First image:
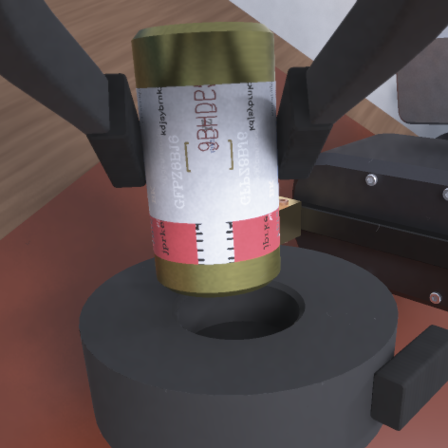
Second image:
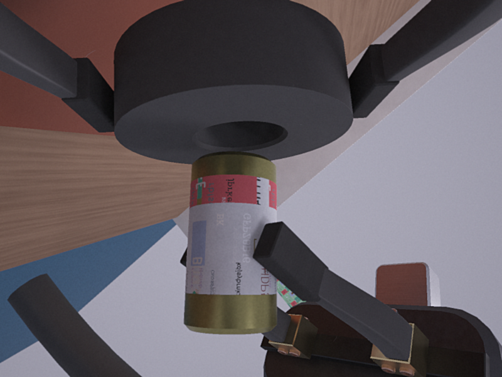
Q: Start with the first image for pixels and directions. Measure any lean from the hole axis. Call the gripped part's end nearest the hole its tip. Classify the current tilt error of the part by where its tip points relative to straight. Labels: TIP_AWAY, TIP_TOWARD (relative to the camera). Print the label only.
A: TIP_TOWARD
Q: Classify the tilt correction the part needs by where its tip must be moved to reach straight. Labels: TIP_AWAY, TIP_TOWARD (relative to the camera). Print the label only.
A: TIP_AWAY
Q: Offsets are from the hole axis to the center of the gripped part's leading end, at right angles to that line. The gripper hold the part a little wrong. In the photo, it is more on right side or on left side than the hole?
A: Left side
